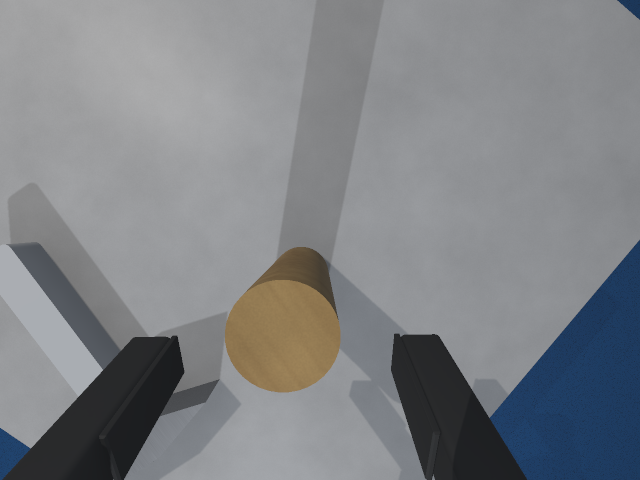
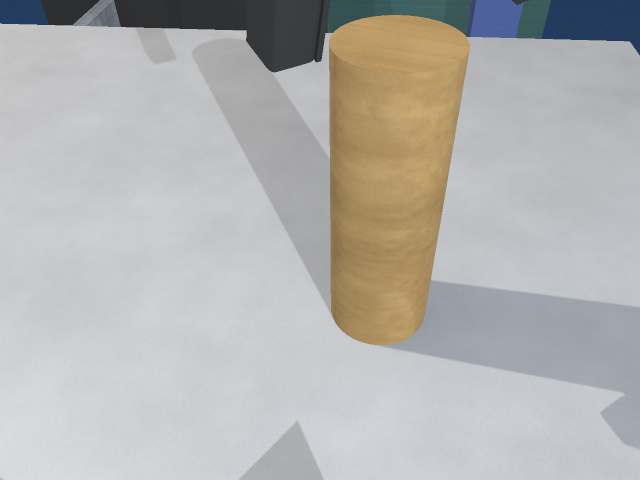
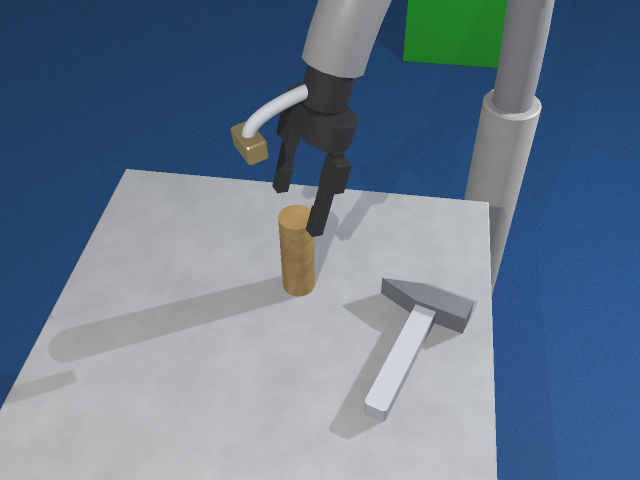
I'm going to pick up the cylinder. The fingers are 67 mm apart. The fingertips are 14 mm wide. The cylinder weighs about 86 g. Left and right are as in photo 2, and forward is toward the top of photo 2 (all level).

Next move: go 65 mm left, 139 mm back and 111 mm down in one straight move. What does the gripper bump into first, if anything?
The cylinder
